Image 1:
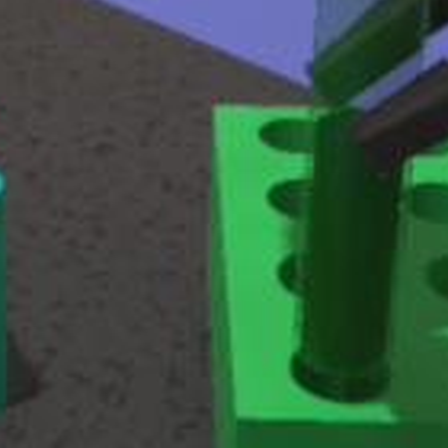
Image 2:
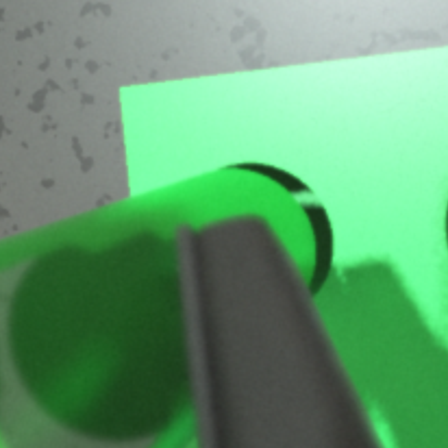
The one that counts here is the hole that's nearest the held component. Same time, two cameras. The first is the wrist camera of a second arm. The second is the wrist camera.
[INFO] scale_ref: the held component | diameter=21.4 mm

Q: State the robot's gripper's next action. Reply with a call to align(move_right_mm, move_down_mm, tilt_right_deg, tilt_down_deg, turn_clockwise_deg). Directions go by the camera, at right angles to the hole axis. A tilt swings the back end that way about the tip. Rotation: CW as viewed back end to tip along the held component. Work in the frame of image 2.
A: align(1.1, -0.1, 0, 0, 0)

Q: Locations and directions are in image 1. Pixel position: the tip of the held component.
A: (342, 349)

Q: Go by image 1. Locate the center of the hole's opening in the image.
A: (340, 370)

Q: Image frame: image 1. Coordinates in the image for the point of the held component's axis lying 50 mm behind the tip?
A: (360, 141)

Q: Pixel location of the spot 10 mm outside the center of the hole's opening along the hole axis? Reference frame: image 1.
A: (343, 331)

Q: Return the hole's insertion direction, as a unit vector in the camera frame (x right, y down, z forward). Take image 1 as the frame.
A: [-0.02, 0.94, 0.35]

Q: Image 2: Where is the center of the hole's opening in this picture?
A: (250, 242)

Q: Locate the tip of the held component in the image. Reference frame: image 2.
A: (232, 249)

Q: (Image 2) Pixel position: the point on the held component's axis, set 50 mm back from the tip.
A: (115, 330)

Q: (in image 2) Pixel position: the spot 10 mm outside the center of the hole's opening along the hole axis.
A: (234, 253)

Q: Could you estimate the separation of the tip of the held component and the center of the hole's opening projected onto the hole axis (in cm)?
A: 0.6 cm

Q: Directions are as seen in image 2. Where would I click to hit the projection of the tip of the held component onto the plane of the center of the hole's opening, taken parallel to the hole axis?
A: (242, 242)

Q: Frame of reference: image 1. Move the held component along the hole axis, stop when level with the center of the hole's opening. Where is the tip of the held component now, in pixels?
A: (340, 373)
